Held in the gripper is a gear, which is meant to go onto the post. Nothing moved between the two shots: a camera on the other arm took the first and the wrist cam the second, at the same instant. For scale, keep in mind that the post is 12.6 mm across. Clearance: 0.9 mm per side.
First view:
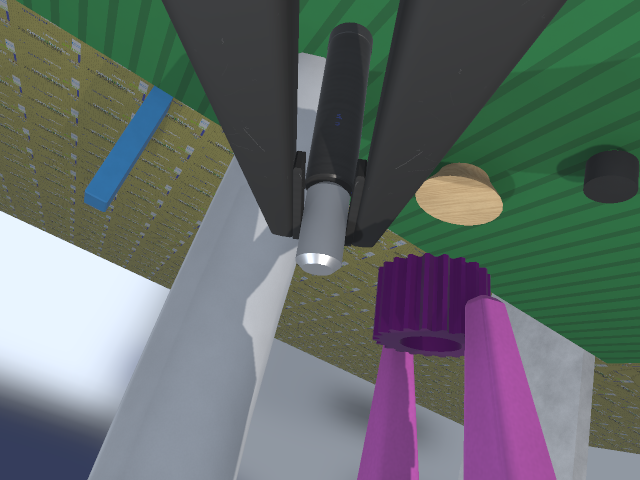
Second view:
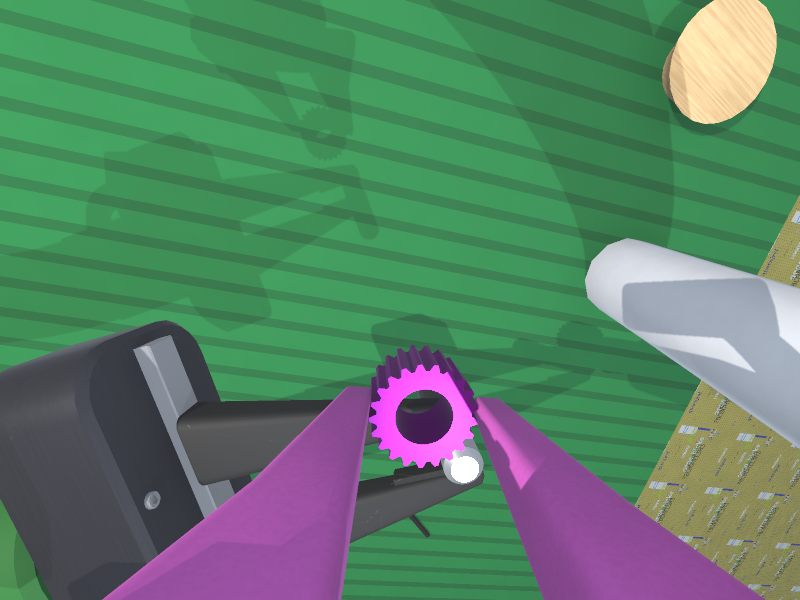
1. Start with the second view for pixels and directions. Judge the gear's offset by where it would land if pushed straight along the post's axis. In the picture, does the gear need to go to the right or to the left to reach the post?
It needs to go to the right.

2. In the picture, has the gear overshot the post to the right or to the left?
It has overshot to the left.

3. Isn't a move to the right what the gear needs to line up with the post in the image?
Yes

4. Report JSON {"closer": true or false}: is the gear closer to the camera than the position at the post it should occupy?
{"closer": true}
